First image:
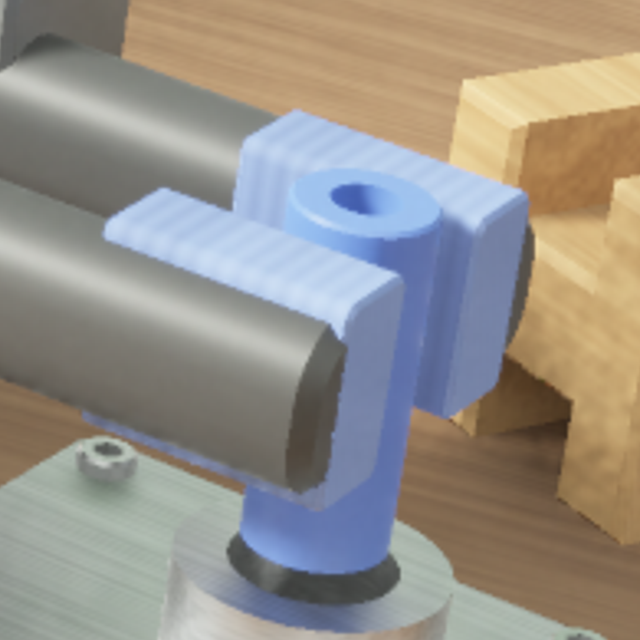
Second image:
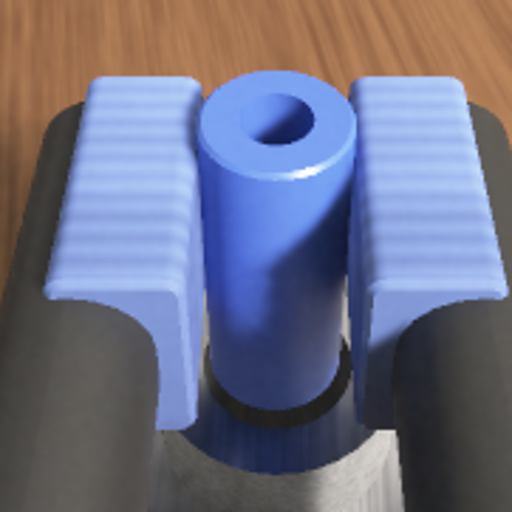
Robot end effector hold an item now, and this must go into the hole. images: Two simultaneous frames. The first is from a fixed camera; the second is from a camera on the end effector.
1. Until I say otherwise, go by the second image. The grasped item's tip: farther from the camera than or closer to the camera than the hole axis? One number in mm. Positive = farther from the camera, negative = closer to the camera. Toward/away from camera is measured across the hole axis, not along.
-0.4
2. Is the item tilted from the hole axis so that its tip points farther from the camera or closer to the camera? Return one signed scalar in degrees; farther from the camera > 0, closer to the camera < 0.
0
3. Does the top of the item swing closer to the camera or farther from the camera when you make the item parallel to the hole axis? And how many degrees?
0°
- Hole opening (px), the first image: (313, 562)
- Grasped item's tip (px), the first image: (314, 536)
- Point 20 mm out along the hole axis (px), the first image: (347, 352)
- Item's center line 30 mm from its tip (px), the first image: (364, 217)
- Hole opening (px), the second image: (277, 361)
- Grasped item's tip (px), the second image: (274, 352)
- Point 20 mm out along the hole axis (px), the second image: (278, 229)
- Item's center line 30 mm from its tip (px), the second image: (276, 133)
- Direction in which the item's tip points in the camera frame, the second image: [0.00, 0.77, 0.63]
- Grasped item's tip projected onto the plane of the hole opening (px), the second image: (274, 365)
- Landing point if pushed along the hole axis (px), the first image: (311, 559)
